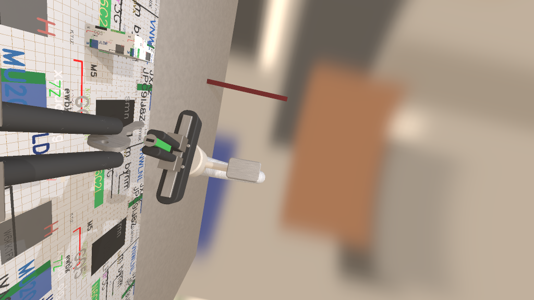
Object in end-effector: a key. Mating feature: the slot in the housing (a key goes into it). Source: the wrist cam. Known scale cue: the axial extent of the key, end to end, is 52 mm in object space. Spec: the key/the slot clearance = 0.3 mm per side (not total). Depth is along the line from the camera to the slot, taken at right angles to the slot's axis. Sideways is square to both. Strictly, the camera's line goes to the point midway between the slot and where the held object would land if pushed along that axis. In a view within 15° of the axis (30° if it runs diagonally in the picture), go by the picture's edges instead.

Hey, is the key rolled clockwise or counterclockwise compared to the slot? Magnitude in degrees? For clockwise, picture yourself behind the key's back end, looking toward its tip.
Can't tell exactly from this view: probably between 22° clockwise and 11° counterclockwise. I'd look again from closer, or from another side.
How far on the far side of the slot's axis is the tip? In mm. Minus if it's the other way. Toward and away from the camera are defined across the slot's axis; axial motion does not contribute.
-8.3
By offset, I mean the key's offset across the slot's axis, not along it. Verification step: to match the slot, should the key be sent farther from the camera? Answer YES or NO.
YES
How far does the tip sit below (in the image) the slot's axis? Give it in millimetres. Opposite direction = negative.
-9.9
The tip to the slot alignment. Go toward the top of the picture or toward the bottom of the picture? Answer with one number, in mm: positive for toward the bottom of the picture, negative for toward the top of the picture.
9.9
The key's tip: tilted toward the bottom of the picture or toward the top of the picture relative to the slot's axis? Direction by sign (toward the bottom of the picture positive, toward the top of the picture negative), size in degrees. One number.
-30
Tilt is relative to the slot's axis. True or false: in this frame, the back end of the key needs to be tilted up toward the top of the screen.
True
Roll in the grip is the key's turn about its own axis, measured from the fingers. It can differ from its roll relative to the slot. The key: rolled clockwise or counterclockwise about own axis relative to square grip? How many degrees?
Unclear from this view: somewhere between 46° clockwise and 14° clockwise. A closer look or another angle would help.
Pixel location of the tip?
(141, 123)
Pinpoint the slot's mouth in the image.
(150, 140)
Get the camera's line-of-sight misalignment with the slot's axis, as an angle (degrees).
25
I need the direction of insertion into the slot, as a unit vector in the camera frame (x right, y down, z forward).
[-0.13, 0.19, 0.97]
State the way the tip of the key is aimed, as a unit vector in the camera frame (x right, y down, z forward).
[-0.08, -0.38, 0.92]
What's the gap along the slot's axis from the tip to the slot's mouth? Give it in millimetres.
48.3 mm
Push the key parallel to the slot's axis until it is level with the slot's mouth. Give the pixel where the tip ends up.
(162, 136)
